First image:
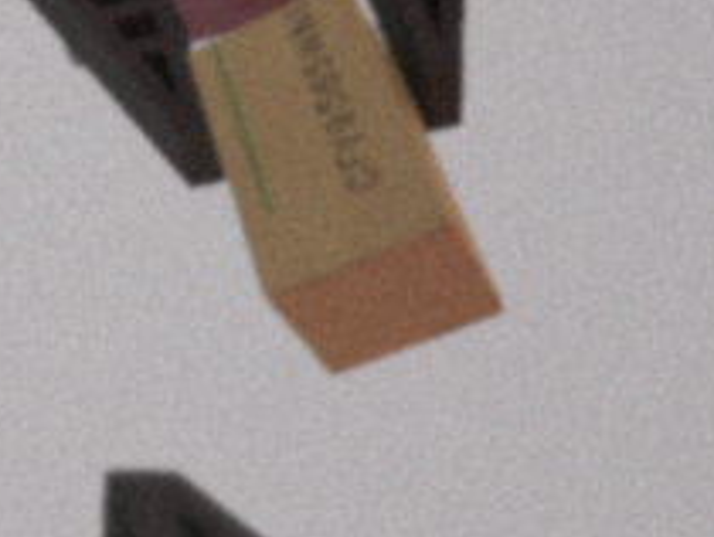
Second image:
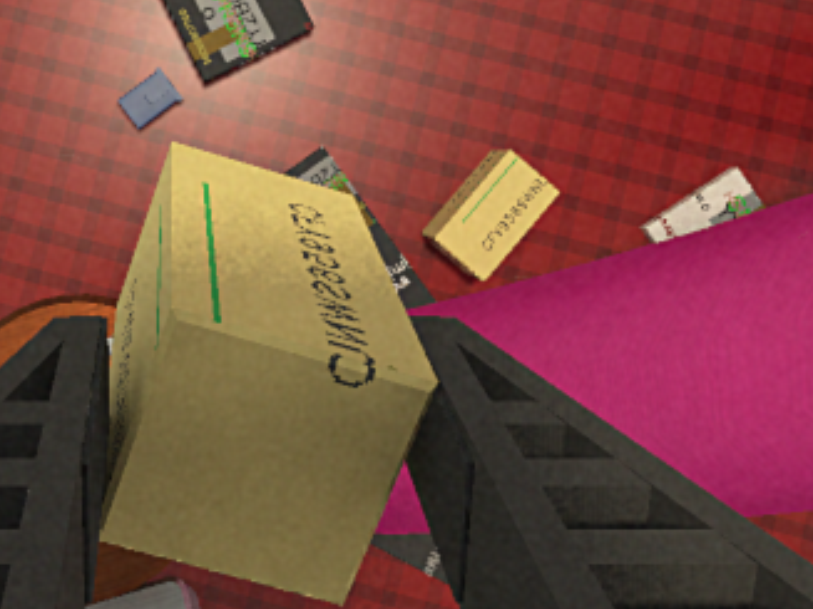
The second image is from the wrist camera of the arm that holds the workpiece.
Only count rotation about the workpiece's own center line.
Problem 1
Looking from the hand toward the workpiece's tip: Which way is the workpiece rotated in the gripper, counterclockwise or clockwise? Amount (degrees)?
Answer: 18° clockwise
